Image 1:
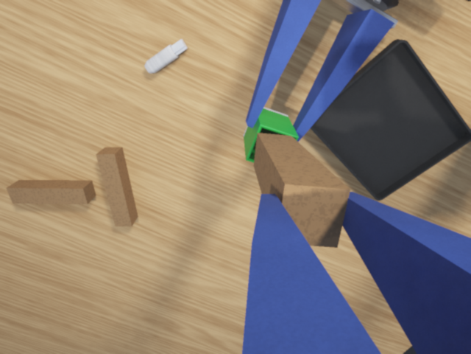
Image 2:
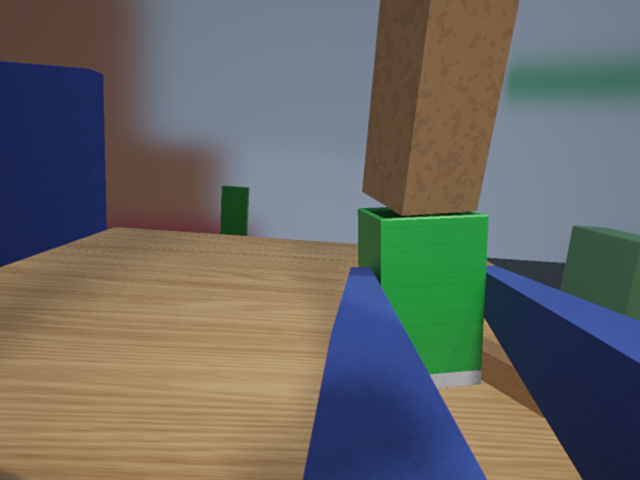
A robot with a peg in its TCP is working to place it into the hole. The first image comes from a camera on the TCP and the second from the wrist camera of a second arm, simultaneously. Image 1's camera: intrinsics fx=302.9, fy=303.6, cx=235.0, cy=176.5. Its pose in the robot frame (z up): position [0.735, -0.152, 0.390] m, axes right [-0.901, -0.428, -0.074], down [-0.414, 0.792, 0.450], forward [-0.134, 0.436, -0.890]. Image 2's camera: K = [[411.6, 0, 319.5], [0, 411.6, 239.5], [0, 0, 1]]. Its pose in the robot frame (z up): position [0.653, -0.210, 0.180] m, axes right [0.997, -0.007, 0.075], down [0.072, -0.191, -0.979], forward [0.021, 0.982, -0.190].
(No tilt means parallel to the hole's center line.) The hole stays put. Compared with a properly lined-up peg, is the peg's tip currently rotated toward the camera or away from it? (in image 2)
The tip is rotated 10° away from the camera.

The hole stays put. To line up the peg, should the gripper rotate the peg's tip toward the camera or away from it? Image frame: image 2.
Rotate the tip 10° toward the camera.

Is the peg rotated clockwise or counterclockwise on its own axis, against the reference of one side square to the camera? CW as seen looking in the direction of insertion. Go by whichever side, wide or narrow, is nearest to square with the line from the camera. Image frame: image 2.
Counterclockwise

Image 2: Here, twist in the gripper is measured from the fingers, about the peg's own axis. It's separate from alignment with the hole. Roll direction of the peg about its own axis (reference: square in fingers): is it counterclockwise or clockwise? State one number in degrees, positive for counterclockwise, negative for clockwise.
-6

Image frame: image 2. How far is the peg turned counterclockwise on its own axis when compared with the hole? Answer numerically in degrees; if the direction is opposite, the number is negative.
14

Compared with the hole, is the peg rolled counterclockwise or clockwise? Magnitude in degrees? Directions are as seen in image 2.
14° counterclockwise

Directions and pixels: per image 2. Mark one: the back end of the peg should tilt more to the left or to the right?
left

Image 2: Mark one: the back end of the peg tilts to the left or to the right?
right

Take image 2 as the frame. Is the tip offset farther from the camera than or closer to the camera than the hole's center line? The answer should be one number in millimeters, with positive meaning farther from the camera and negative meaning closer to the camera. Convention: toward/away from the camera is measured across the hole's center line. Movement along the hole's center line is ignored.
0
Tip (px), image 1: [272, 151]
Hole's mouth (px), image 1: [271, 149]
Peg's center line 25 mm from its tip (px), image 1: [277, 159]
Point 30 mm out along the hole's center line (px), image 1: [276, 167]
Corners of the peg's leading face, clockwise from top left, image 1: [257, 132], [291, 135], [286, 168], [253, 166]
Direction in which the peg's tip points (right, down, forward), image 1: [-0.02, -0.31, 0.95]
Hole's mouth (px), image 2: [416, 211]
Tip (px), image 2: [416, 200]
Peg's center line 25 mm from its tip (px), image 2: [428, 120]
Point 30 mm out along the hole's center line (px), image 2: [417, 114]
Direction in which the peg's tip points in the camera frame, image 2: [-0.05, 0.93, 0.36]
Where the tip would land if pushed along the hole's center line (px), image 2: [416, 211]
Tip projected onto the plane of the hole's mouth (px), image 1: [271, 149]
